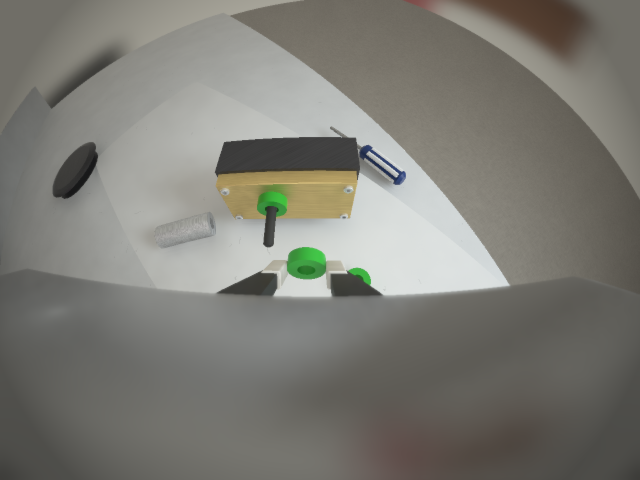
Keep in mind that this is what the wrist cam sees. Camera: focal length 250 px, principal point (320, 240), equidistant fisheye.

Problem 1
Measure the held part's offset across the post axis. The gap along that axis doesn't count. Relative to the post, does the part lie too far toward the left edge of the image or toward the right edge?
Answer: It lies too far toward the right edge.

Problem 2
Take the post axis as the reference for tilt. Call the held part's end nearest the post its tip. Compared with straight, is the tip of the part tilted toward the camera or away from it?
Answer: The tip is tilted 13° away from the camera.

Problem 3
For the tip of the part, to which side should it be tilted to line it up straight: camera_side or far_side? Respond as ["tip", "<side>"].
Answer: ["tip", "camera_side"]

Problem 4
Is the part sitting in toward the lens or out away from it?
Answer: in

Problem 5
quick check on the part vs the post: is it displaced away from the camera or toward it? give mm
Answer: toward the camera, 20 mm

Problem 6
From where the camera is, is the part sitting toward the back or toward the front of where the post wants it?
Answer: front
